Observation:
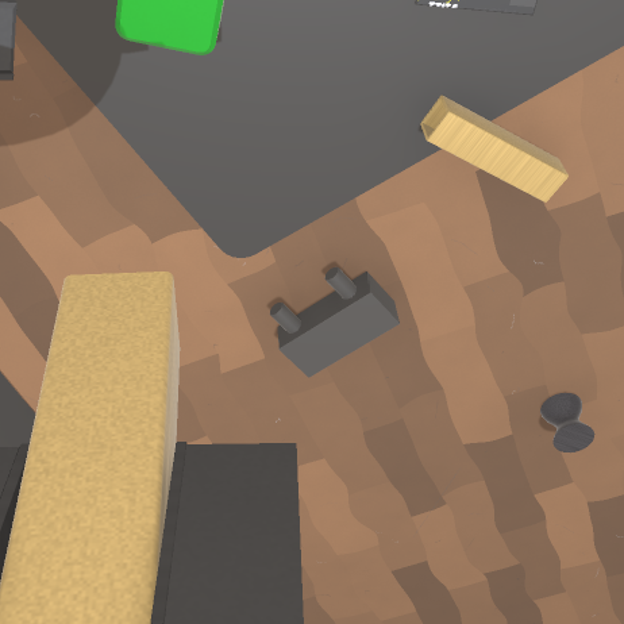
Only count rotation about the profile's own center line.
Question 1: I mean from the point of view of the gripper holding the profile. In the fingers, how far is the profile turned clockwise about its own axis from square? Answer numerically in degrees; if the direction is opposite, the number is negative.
0
